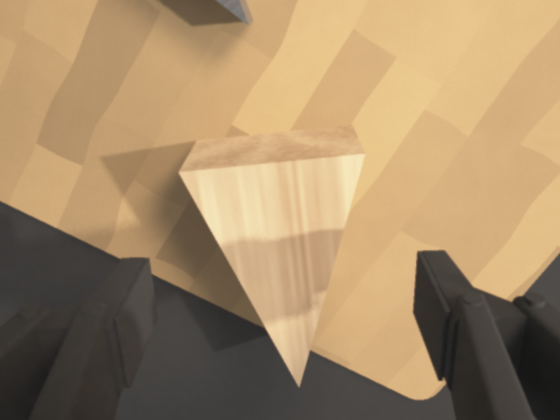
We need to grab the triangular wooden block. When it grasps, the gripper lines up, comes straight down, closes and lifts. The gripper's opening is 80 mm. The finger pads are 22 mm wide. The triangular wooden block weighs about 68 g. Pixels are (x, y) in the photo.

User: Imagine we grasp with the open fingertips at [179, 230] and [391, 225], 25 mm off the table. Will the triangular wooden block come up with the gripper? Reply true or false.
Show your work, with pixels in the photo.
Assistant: Way in: clear.
The fingers overlap it by 13 mm from their tips.
Width at the pads: 49 mm
Once gripped, the pads press on it about 20° from head-on.
Weight: about 68 g
Center of mass: [282, 224], 2 mm horizontally from the middle of where it's gripped
The pads can hold that.
Answer: true
